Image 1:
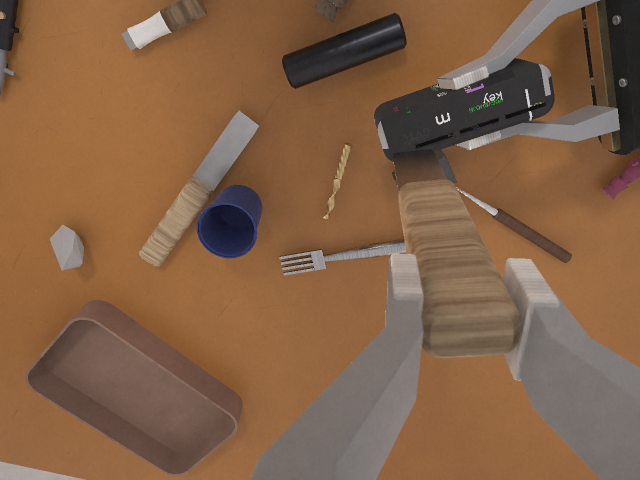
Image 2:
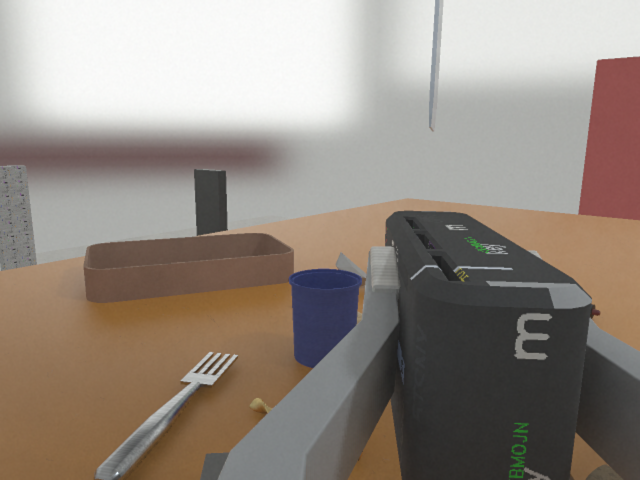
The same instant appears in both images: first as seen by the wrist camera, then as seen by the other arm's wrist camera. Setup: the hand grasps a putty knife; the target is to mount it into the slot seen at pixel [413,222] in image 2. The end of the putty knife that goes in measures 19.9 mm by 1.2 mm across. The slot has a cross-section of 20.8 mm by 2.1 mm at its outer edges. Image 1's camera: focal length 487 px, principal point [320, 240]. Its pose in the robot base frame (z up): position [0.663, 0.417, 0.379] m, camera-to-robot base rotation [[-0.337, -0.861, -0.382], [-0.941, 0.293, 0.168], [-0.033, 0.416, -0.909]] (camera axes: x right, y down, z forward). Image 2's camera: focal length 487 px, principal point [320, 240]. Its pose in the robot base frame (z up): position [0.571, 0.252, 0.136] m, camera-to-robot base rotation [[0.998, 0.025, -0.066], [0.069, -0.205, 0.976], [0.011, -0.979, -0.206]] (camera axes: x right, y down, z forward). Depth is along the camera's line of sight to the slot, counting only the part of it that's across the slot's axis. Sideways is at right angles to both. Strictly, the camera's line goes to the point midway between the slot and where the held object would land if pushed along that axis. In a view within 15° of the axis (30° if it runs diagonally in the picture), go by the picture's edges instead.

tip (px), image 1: [412, 151]
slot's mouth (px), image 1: [434, 140]
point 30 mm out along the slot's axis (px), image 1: [445, 155]
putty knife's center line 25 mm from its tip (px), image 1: [416, 165]
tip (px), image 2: [431, 129]
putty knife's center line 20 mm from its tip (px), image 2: [436, 58]
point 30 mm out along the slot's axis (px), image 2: [419, 111]
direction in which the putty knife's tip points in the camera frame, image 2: [-0.03, 0.99, 0.15]
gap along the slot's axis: 25.8 mm
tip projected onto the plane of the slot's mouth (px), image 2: [426, 215]
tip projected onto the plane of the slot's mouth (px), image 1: [406, 139]
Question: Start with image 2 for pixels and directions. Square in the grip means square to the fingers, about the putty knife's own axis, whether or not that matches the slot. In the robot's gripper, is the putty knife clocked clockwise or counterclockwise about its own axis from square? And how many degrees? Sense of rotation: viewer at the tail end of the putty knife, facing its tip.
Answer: counterclockwise, 8°
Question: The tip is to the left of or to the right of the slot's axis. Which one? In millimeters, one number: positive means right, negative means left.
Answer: +3.7
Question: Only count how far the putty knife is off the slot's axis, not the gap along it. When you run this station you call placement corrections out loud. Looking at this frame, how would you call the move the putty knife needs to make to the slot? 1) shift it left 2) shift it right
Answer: 1
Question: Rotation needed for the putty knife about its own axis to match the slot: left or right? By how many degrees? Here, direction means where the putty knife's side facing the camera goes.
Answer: right, 12°
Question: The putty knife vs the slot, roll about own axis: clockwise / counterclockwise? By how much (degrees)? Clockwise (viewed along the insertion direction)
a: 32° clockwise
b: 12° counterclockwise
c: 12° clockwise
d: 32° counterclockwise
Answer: c
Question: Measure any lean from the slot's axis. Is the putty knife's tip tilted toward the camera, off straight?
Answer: Yes.
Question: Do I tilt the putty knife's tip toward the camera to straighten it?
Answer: No.
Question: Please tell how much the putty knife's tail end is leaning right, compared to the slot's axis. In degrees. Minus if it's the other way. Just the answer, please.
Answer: 0
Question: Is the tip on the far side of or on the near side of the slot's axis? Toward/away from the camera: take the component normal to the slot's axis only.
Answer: far side
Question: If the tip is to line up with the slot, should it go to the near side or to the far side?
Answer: near side
